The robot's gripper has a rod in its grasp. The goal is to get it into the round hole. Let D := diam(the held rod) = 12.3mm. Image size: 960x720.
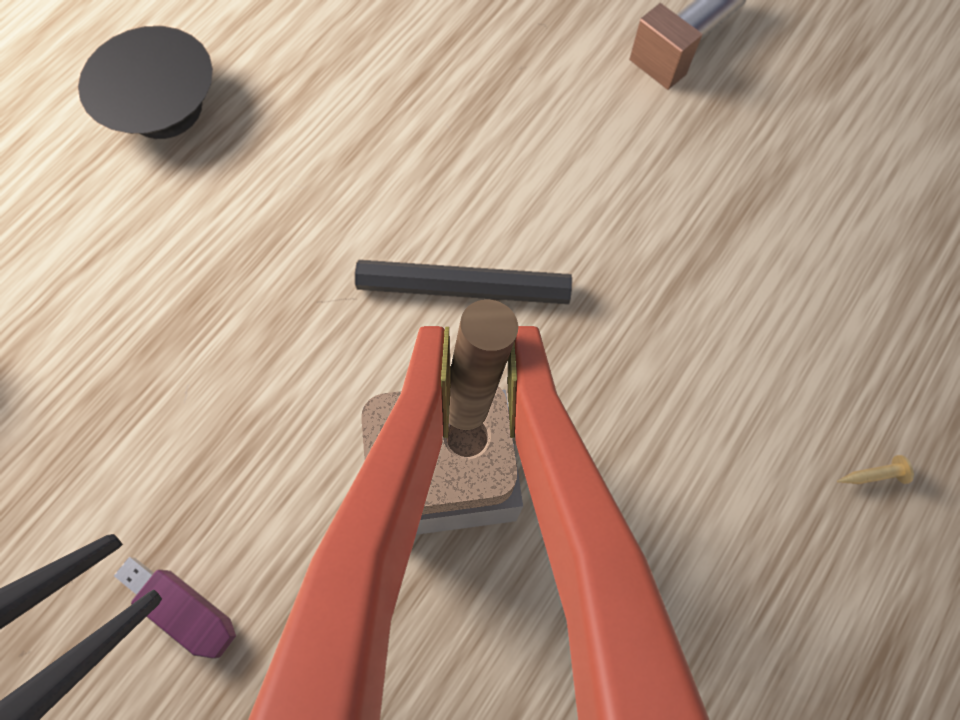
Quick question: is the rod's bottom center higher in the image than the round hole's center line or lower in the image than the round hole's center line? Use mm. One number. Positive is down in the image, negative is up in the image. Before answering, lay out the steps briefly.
Bottom at (465,408), round hole at (467,435)
Gap along the axis ≈ 28.3 mm
Pushed straight in, it lands at (467,432)
Its miss has a component of 2.9 px up in the image
Scale that way ≈ 3.2 px/mm
Offset = 2.9 / 3.2 = 0.9 mm
So: -0.9
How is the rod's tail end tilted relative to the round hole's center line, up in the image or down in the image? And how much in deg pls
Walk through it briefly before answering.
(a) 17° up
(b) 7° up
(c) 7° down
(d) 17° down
Bottom at (465,408)
30 mm back along its center line: (479,357)
If it were straight, that would be at (462,373)
The difference has a component of 16.3 px up in the image
At about 4.15 px/mm, that's 16.3 / 4.15 = 3.9 mm
Its tail end leans asin(3.9 / 30) = 7° that way, so its bottom points down in the image
So: b
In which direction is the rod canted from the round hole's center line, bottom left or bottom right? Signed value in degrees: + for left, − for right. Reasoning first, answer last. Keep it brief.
Bottom at (465,408)
30 mm back along its center line: (479,357)
If it were straight, that would be at (462,373)
The difference has a component of 16.9 px right
At about 4.38 px/mm, that's 16.9 / 4.38 = 3.9 mm
Its tail end leans asin(3.9 / 30) = 7° that way, so its bottom points left
So: 7
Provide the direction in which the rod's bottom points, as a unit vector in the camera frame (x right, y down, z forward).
[-0.13, 0.45, 0.88]
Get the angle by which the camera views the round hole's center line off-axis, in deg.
13
